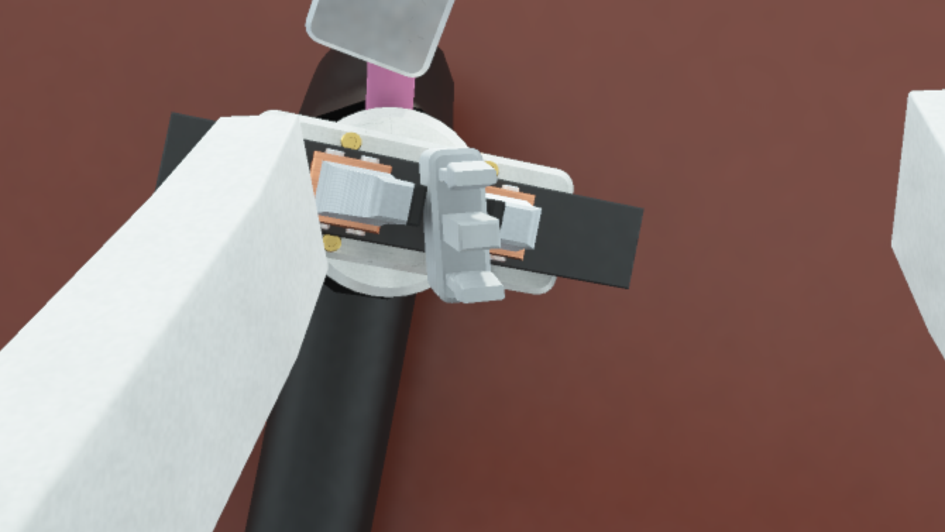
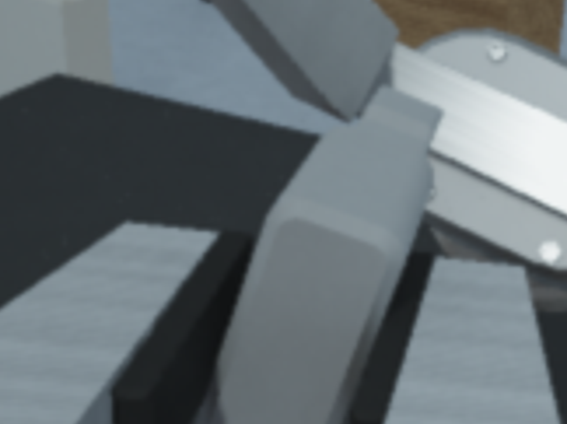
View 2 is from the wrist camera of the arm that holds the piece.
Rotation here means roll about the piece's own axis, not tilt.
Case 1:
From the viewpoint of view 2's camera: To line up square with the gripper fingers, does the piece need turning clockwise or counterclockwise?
counterclockwise
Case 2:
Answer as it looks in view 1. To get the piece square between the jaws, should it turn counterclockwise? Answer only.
no
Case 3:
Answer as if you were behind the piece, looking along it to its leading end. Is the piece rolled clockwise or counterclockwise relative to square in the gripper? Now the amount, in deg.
clockwise, 16 degrees
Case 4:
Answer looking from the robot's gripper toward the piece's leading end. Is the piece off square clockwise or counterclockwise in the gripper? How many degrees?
clockwise, 16 degrees
